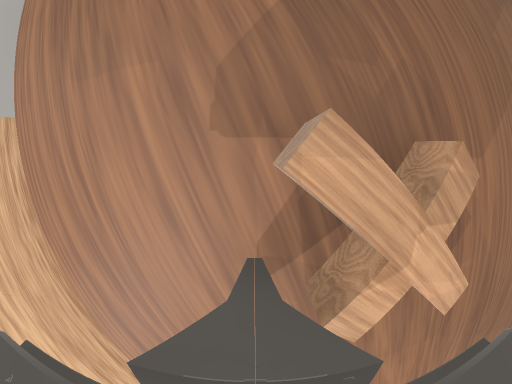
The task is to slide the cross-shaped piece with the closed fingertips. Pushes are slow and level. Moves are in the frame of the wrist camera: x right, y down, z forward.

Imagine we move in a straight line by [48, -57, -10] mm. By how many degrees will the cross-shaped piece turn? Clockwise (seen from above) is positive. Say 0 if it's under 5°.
39

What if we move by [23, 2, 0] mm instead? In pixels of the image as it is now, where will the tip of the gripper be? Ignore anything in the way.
[306, 277]
